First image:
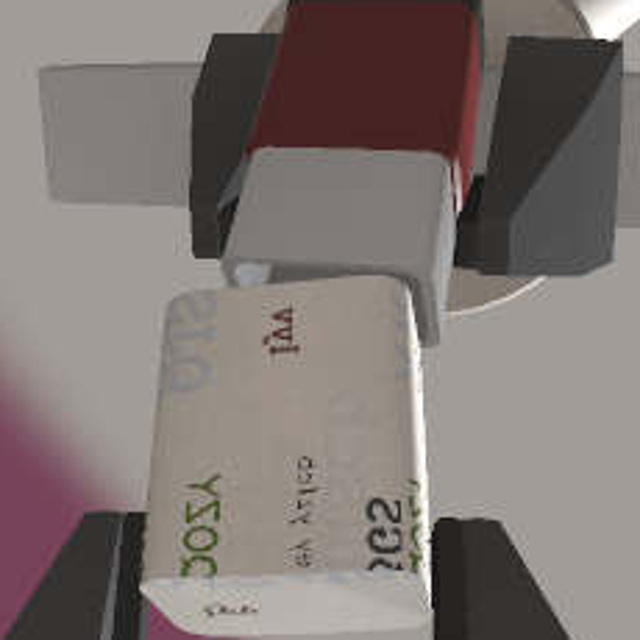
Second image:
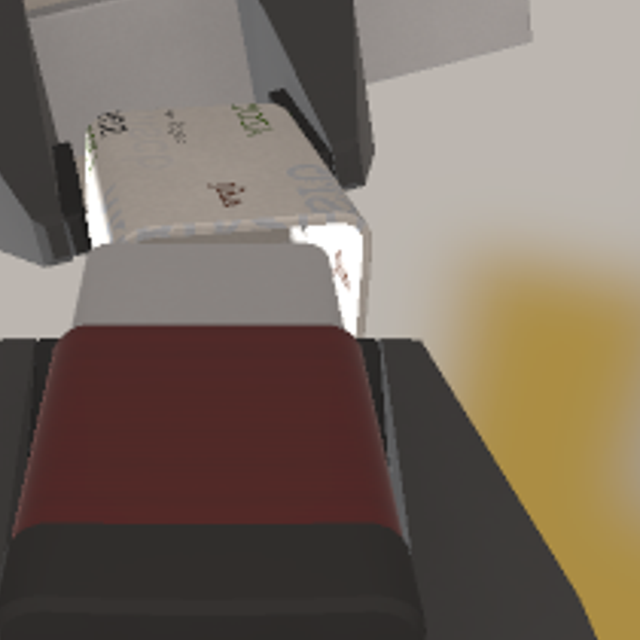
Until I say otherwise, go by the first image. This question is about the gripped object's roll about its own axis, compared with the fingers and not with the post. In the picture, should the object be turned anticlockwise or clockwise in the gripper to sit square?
clockwise
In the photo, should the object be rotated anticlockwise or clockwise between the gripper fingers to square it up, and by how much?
It should be rotated 11° clockwise between the fingers.
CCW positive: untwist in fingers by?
-11°
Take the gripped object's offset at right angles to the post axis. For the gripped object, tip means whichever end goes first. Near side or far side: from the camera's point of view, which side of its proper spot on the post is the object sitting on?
Far side
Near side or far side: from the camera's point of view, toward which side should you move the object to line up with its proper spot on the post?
Near side
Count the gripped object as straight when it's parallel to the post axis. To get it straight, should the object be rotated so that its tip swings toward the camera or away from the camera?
Toward the camera
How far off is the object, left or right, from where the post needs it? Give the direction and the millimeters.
3.1 mm left
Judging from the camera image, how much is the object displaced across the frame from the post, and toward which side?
3.1 mm toward the left
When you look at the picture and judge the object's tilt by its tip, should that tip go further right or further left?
The tip should go further right.
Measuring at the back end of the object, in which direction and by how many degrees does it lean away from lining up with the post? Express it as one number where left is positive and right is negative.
-10°
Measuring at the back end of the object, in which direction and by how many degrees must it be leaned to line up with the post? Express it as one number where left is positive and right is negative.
+10°
